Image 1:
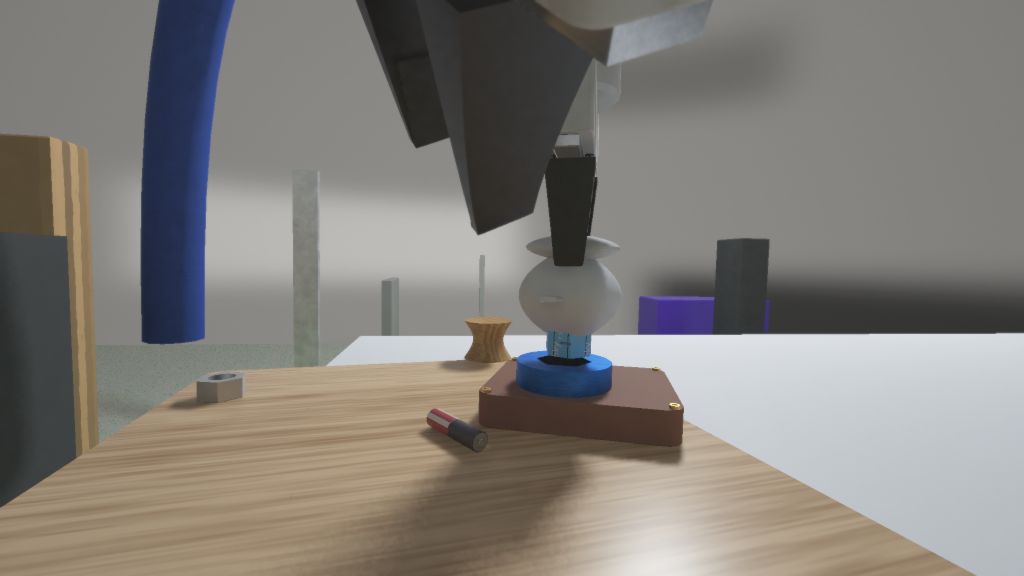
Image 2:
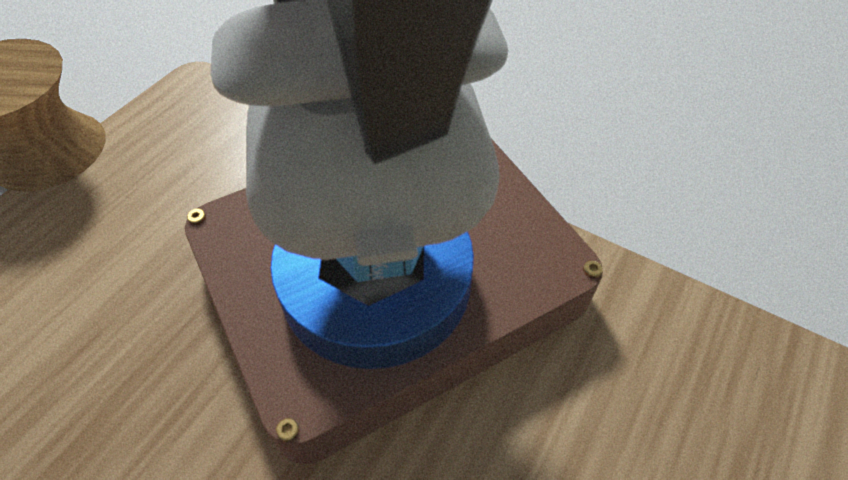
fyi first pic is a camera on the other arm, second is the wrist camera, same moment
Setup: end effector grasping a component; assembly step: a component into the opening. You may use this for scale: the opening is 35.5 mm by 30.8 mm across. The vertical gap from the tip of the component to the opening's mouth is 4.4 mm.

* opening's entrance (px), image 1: (563, 360)
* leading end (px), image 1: (567, 353)
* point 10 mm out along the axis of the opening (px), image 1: (564, 344)
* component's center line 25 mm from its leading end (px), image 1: (569, 314)
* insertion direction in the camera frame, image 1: [-0.02, 1.00, 0.06]
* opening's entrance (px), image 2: (372, 253)
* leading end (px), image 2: (378, 242)
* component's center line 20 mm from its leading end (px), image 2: (374, 197)
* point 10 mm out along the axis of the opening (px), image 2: (370, 233)
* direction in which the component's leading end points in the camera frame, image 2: [-0.01, 0.59, 0.81]
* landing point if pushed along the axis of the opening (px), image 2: (379, 250)
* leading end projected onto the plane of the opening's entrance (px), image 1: (567, 360)
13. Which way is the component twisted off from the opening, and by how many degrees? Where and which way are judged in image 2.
Clockwise, 19°
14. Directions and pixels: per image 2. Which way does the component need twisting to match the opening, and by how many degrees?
Counterclockwise, 19°
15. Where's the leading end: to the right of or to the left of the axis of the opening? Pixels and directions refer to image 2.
right
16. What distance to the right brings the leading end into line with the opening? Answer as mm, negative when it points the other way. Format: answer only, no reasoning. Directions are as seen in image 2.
-2.0
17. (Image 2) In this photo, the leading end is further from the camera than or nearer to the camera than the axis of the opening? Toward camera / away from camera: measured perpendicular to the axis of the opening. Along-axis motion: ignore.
further
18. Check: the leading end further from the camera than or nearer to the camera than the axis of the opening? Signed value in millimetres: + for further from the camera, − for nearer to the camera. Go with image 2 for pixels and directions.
+0.9
